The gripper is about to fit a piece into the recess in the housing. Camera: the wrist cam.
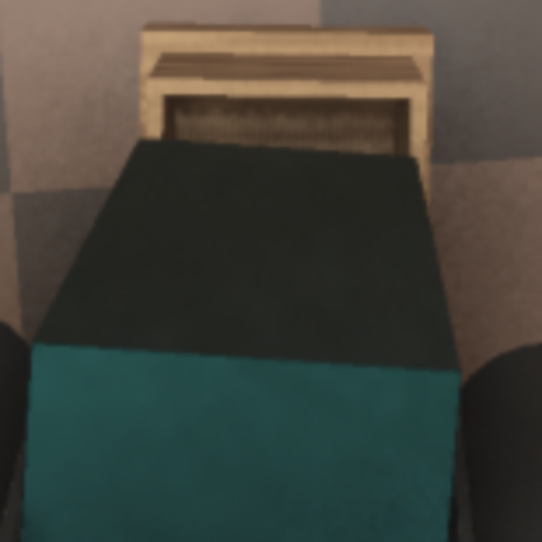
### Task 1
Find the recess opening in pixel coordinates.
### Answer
[285, 219]
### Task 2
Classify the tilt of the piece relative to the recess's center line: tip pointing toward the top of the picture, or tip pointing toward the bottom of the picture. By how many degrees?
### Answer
1° up
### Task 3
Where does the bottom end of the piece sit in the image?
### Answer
[268, 283]
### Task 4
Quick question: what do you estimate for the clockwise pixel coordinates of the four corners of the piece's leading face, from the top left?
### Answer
[139, 137], [416, 156], [396, 428], [122, 409]
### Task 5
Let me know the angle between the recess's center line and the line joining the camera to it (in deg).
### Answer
7
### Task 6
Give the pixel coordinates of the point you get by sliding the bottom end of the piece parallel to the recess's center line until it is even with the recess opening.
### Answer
[271, 224]
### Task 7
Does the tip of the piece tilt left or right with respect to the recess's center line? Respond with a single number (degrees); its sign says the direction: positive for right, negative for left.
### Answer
1
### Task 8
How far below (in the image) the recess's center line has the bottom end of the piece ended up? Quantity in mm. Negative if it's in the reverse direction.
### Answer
0.4
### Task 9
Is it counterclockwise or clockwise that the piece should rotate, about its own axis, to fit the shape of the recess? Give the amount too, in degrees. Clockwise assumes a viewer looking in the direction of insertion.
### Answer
3° counterclockwise
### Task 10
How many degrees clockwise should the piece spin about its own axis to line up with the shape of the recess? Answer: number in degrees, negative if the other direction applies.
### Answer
-3
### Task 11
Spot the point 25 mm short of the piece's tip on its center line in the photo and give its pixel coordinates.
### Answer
[259, 352]
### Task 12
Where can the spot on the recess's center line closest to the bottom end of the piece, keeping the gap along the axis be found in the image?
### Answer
[284, 277]
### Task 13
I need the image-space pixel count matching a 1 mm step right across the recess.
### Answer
11.9
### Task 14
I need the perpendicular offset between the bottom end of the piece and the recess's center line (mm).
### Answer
1.2
